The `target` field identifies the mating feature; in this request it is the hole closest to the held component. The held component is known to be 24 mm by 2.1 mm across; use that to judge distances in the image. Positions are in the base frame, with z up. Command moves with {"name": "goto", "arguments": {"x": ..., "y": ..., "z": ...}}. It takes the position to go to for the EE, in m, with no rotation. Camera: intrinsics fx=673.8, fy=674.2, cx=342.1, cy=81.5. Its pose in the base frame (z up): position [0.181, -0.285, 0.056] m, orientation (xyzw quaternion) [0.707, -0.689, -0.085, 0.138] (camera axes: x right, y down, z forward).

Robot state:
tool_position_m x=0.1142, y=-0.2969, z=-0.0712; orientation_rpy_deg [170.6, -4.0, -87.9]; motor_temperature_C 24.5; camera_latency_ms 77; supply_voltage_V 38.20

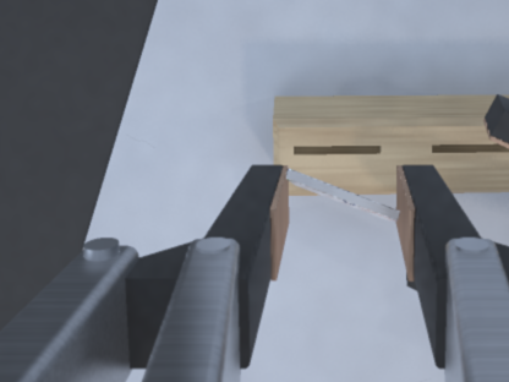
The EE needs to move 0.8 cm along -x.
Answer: {"name": "goto", "arguments": {"x": 0.1062, "y": -0.2969, "z": -0.0712}}
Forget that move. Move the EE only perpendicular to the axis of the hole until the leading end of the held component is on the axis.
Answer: {"name": "goto", "arguments": {"x": 0.1160, "y": -0.2972, "z": -0.0712}}
